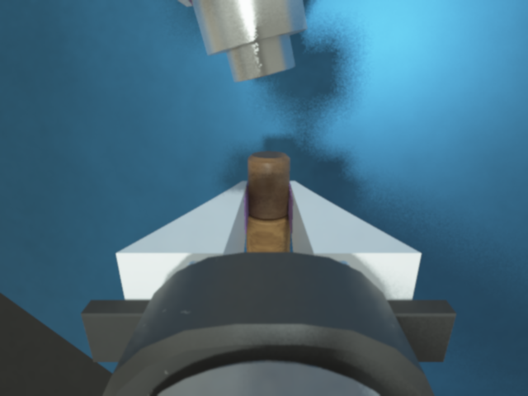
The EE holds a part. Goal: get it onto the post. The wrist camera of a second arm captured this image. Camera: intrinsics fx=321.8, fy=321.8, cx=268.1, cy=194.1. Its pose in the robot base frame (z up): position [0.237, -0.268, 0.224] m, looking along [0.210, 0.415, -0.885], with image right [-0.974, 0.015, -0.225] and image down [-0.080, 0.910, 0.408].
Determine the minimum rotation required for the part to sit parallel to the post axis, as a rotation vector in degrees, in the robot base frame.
[7, 1, -13]
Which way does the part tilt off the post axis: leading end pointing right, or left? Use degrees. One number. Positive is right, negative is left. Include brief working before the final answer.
Leading end at [264, 74]
20 mm back along its center line: [253, 26]
If it were straight, that would be at [264, 25]
The difference has a component of 11.1 px left
At about 2.29 px/mm, that's 11.1 / 2.29 = 4.8 mm
Its tail end leans asin(4.8 / 20) = 14° that way, so its leading end points right
=> +14
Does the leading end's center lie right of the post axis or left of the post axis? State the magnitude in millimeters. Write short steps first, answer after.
Leading end at [264, 74], post at [268, 154]
Gap along the axis ≈ 37.3 mm
Pushed straight on, it lands at [264, 154]
Its miss has a component of 4.6 px left
Scale that way ≈ 2.01 px/mm
Offset = 4.6 / 2.01 = 2.3 mm
=> 2.3 mm left
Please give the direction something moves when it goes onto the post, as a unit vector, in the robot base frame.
[0.00, 1.00, 0.10]
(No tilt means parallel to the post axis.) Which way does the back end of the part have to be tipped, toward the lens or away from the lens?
Away from the lens
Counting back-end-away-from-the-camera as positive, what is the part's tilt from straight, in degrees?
-4 degrees
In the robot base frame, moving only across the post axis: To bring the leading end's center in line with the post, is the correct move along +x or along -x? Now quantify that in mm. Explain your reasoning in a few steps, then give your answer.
Move right ≈ 2.3 mm, along [-0.97, 0.02, -0.23]
Move farther from the camera ≈ -0.6 mm, along [0.23, 0.09, -0.97]
x: 2.3 × -0.97 + -0.6 × 0.23 = -2.4 mm
=> 2.4 mm -x
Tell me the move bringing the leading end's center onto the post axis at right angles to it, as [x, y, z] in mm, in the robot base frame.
[-2.4, 0.0, 0.1]
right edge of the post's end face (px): [286, 154]
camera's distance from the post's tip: 16.1 cm
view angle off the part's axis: 87°
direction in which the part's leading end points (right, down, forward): [0.24, 0.89, 0.39]
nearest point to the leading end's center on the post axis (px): [269, 74]
